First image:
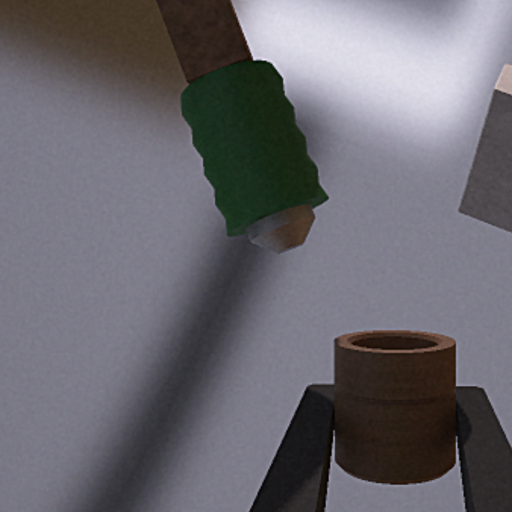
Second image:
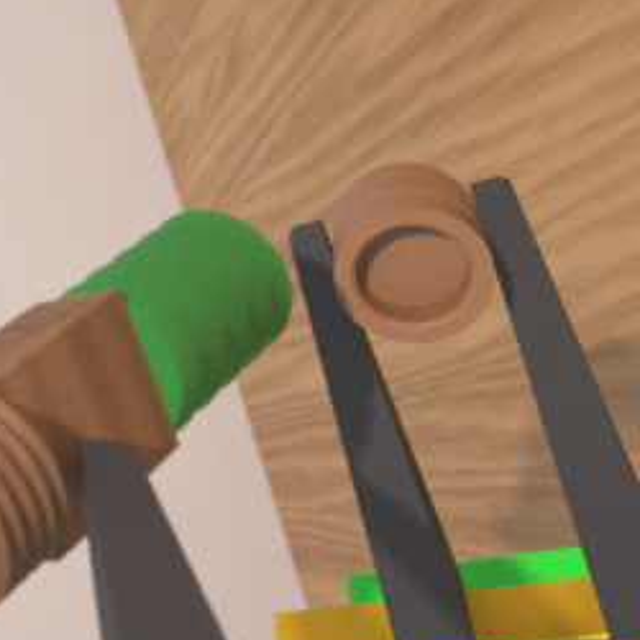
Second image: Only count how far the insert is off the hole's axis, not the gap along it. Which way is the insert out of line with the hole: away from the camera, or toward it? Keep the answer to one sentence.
It is out of line toward the camera.
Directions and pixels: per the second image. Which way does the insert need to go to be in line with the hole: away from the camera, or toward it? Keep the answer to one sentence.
It needs to go away from the camera.
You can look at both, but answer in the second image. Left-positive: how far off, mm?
25.4 mm
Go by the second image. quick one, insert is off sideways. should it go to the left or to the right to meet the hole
to the right
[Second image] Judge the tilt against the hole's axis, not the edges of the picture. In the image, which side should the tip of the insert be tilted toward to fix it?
Left
